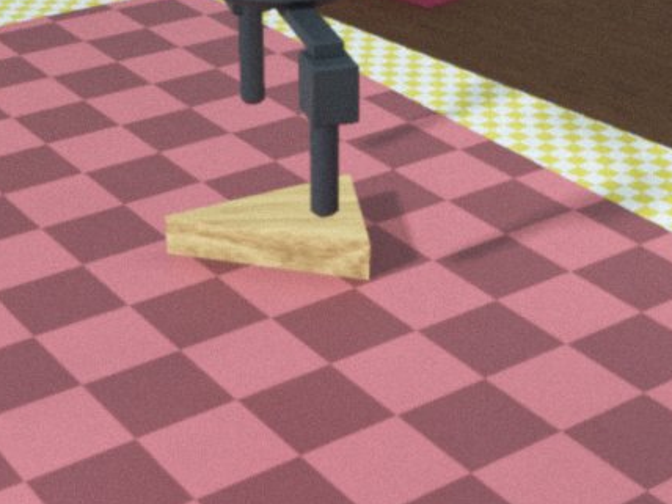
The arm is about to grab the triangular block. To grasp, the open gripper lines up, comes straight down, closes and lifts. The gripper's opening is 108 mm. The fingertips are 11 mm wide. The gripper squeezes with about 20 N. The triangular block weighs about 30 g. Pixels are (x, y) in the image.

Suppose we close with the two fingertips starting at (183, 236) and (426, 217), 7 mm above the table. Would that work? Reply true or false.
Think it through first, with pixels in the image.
Way in: a finger hits the triangular block at (165, 217).
Answer: false
